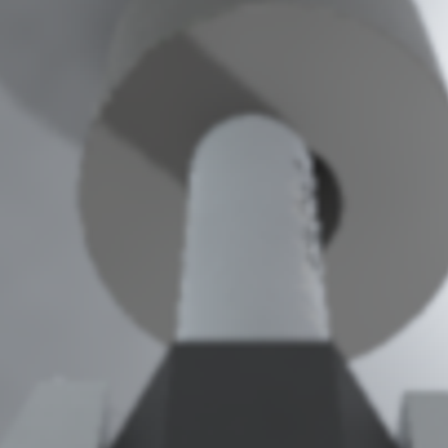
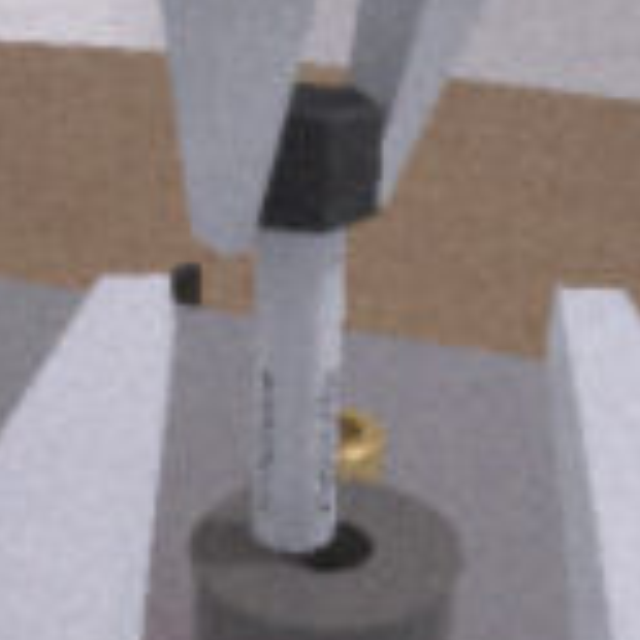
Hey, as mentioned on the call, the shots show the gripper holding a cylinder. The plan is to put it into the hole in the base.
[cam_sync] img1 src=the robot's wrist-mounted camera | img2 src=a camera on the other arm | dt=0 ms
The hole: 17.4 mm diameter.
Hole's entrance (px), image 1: [273, 207]
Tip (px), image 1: [251, 174]
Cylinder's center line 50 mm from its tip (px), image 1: [252, 389]
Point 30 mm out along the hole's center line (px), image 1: [278, 323]
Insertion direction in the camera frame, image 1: [0.02, -0.60, 0.80]
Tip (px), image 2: [293, 529]
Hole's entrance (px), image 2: [325, 545]
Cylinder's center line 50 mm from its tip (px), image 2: [299, 268]
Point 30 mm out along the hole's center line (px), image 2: [331, 395]
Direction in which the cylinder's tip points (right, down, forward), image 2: [-0.03, 0.89, 0.46]
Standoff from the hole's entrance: 0.0022 m
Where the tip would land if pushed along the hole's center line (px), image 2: [293, 539]
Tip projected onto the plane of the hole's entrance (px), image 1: [251, 167]
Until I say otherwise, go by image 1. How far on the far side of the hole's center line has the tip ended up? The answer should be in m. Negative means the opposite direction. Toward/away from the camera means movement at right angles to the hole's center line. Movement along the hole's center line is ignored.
-0.0054
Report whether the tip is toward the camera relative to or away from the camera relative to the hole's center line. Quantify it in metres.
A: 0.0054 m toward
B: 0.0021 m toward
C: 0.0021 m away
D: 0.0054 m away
A
